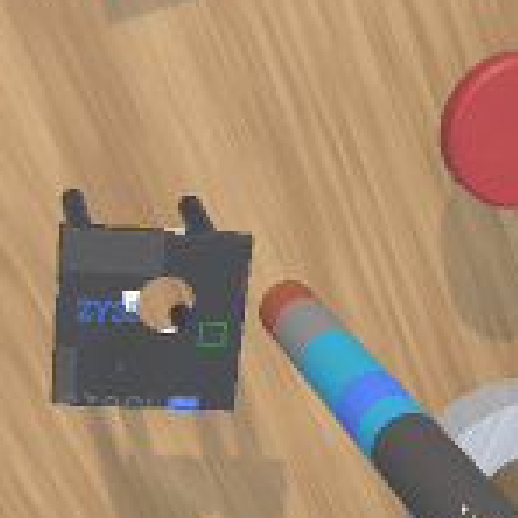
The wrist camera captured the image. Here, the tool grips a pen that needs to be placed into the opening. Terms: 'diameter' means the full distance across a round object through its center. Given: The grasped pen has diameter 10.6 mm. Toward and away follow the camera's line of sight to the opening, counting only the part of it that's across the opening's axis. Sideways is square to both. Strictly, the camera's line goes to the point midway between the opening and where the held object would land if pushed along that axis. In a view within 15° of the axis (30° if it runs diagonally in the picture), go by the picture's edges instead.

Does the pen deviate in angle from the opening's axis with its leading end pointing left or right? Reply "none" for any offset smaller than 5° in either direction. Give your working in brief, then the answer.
Leading end at (286, 307)
50 mm back along its center line: (370, 405)
If it were straight, that would be at (351, 409)
The difference has a component of 19.5 px right
At about 6.7 px/mm, that's 19.5 / 6.7 = 2.9 mm
Its tail end leans asin(2.9 / 50) = 3° that way, so its leading end points left
Answer: none
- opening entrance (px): (166, 306)
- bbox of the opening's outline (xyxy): [136, 276, 196, 335]
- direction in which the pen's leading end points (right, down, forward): [-0.17, -0.48, 0.86]
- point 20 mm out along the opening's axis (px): (179, 340)
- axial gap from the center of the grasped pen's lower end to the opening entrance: 13.8 mm
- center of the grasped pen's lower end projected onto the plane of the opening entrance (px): (272, 284)
